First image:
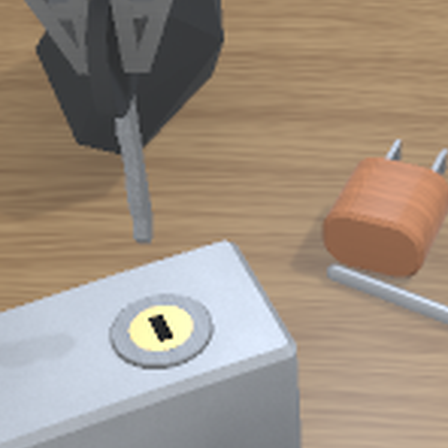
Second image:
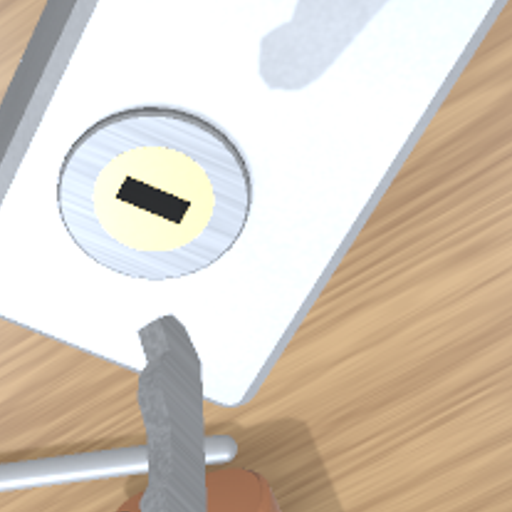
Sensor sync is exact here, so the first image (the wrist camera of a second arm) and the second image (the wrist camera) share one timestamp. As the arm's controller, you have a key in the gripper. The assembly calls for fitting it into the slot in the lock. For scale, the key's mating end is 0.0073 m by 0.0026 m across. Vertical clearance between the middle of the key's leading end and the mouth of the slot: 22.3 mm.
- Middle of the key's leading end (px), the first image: [145, 239]
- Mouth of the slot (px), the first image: [161, 328]
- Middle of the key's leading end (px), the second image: [168, 327]
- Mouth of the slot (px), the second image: [153, 200]
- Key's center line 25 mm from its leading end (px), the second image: [169, 498]
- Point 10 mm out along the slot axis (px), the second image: [149, 248]
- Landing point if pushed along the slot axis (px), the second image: [175, 210]
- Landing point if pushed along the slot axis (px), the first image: [157, 319]

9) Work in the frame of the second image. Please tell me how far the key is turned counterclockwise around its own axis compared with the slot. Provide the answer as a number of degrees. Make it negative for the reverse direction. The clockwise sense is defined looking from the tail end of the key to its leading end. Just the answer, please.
-27.6

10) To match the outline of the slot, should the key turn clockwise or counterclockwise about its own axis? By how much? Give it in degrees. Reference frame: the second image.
Counterclockwise, 27.6°

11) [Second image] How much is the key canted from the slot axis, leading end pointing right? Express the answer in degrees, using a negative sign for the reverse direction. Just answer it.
-2.4

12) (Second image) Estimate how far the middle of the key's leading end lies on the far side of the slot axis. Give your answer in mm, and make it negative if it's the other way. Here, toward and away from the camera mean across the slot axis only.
1

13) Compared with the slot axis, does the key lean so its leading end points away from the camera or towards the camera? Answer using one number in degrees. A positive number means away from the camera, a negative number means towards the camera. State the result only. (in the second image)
-0.8

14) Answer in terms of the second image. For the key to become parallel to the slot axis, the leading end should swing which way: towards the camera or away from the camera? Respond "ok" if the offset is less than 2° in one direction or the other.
ok

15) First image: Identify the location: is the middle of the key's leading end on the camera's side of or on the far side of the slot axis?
Far side

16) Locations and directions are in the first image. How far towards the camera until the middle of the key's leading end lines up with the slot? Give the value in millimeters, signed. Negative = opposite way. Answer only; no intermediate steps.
3

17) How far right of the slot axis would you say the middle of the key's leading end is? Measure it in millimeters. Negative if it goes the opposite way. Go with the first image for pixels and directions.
0

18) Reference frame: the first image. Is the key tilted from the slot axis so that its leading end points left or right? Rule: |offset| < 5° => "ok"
ok

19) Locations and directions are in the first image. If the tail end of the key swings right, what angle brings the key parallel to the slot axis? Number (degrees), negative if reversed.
0.6
